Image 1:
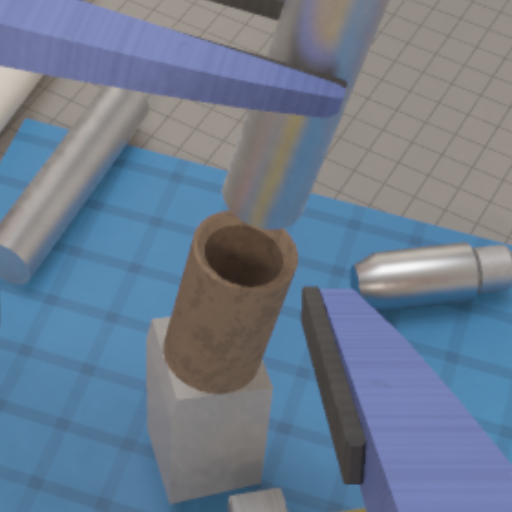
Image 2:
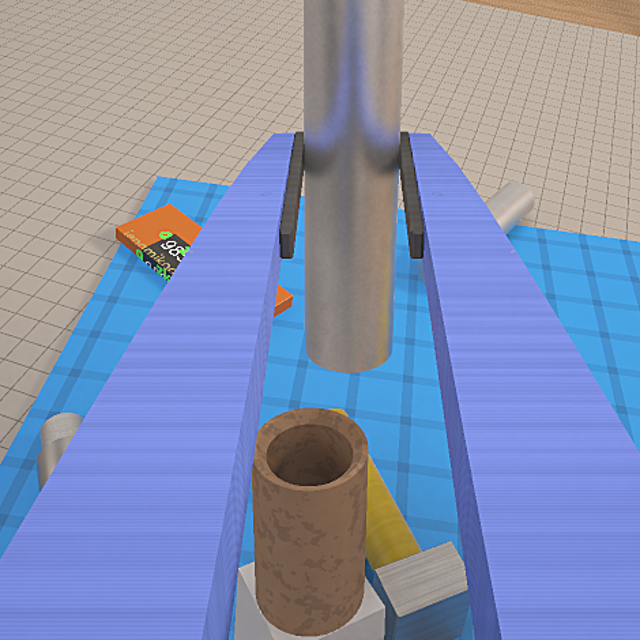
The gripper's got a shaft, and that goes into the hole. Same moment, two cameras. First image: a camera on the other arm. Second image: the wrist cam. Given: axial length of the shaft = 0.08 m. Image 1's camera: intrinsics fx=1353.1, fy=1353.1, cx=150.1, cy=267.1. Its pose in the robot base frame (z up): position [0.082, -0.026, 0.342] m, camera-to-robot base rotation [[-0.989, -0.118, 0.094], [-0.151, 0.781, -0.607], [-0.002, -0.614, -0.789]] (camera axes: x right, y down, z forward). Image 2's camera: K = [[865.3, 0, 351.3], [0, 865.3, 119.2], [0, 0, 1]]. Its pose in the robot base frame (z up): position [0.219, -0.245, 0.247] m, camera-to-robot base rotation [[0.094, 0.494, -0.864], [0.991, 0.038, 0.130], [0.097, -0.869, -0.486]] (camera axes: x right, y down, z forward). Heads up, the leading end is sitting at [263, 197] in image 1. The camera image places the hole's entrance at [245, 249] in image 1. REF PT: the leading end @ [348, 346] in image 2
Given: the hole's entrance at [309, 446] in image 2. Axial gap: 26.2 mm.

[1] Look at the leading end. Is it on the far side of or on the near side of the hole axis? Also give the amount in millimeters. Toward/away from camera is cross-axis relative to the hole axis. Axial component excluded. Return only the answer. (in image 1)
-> near side, 8 mm
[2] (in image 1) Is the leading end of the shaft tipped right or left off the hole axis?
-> left
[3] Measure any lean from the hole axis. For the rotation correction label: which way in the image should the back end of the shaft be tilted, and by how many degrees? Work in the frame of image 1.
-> Left, 2°
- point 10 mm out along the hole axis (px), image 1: [254, 221]
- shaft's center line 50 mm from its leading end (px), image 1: [329, 21]
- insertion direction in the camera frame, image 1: [-0.16, 0.64, 0.75]
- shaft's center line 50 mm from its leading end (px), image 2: [352, 118]
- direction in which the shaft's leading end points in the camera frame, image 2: [-0.01, 0.94, 0.33]
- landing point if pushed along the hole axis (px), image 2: [346, 447]
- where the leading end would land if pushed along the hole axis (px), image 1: [238, 274]
